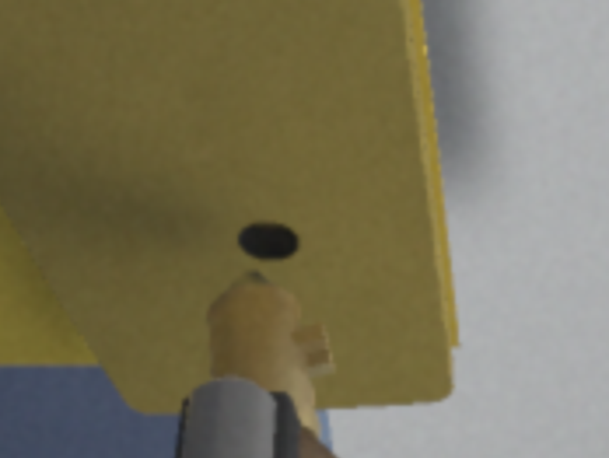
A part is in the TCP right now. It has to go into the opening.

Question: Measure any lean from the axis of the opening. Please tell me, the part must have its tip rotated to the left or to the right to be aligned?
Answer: To the right.
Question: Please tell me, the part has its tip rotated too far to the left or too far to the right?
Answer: Too far to the left.
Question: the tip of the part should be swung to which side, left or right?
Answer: right
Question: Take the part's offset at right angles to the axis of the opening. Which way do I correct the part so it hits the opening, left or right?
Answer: right
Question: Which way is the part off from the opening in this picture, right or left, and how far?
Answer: Left, 2 mm
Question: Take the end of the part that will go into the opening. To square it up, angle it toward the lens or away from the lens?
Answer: Toward the lens
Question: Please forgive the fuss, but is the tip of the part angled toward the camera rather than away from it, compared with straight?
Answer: No
